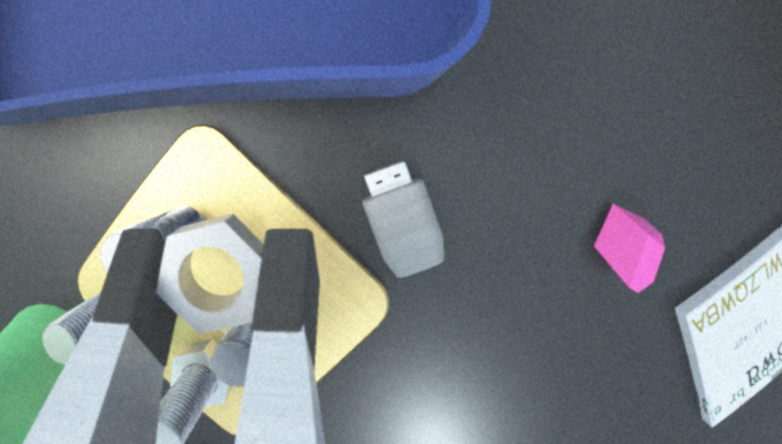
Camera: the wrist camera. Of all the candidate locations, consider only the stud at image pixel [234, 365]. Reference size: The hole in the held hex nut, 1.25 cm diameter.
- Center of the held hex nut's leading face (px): (220, 265)
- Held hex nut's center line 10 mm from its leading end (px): (210, 279)
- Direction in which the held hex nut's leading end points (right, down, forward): [-0.11, -0.19, 0.98]
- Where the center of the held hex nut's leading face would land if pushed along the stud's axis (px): (230, 257)
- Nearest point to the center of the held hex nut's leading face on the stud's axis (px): (226, 380)
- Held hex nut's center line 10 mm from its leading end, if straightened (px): (205, 279)
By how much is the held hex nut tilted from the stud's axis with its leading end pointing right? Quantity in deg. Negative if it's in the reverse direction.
-6
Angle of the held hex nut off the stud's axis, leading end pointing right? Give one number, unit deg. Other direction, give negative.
-6
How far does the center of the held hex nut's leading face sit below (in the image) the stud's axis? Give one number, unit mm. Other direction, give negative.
-26.0
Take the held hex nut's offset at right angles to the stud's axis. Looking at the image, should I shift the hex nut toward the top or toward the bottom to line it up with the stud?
Shift it toward the bottom of the image.
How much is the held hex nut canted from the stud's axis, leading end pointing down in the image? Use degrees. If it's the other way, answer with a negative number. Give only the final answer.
0
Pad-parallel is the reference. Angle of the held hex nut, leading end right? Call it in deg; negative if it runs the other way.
-6
